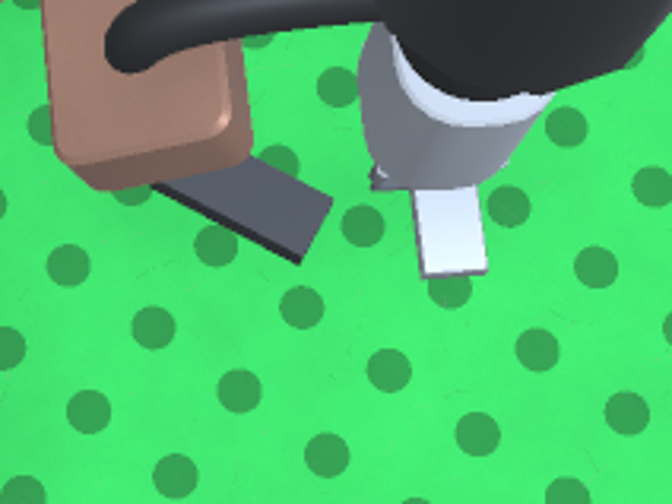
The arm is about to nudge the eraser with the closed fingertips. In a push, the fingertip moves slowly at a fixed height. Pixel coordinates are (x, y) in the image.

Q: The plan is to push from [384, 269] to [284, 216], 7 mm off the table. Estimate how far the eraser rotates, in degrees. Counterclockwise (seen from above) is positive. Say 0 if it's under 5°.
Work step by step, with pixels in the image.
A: In the image, it goes mostly left.
The center of mass is at [241, 193].
The push's line passes through the center of mass.
Pushing left, through the center of mass, slides it with almost no turn.
Answer: 0
